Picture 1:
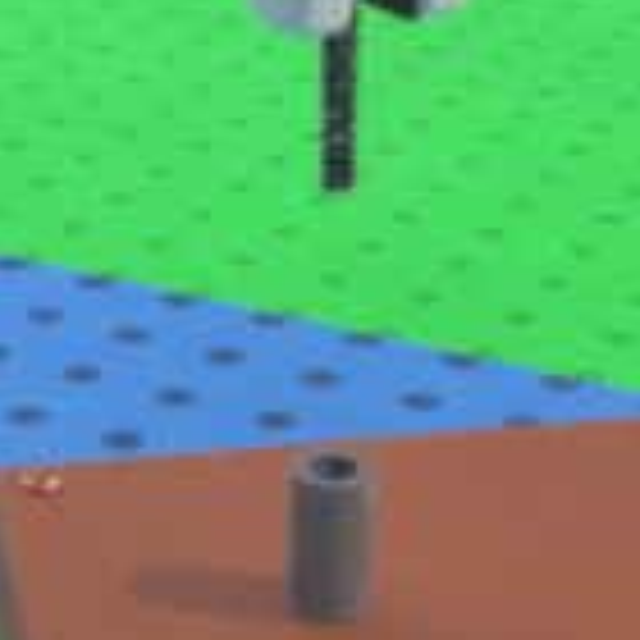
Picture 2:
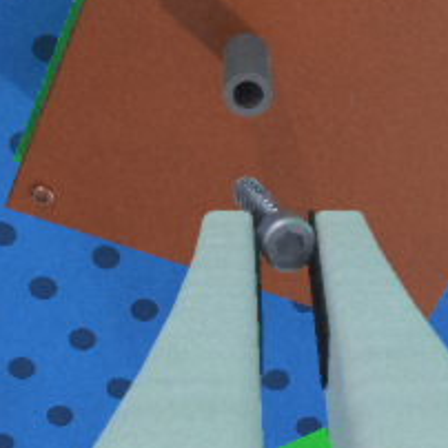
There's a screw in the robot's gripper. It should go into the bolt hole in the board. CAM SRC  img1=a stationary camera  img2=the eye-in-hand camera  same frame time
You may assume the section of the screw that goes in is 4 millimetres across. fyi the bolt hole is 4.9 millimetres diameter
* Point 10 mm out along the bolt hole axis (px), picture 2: [249, 126]
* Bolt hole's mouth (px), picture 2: [247, 94]
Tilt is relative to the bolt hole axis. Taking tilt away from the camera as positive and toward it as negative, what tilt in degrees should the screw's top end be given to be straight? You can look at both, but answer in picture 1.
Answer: -20.7°
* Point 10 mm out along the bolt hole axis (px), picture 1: [336, 369]
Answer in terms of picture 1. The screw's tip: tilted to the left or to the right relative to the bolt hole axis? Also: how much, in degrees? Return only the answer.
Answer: Right, 1.6°
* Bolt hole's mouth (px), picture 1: [332, 467]
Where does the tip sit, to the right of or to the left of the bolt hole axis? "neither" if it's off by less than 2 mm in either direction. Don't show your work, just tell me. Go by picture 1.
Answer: neither
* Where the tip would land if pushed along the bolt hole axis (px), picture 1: [326, 468]
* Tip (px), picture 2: [246, 190]
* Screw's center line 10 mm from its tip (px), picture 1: [339, 79]
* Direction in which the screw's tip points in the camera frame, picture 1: [-0.01, 1.00, 0.02]
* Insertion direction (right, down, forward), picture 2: [-0.04, -0.35, 0.93]
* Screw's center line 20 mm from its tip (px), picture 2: [282, 236]
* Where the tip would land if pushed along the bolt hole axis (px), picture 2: [243, 94]
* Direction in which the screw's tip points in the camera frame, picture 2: [-0.24, -0.06, 0.97]
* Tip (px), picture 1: [338, 193]
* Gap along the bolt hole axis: 27.3 mm
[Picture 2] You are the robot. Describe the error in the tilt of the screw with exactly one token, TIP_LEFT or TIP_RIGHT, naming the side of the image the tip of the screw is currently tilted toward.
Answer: TIP_LEFT
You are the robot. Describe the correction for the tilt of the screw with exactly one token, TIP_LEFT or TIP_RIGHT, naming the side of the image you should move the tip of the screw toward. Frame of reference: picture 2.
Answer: TIP_RIGHT
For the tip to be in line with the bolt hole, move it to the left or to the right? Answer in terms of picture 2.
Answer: Right
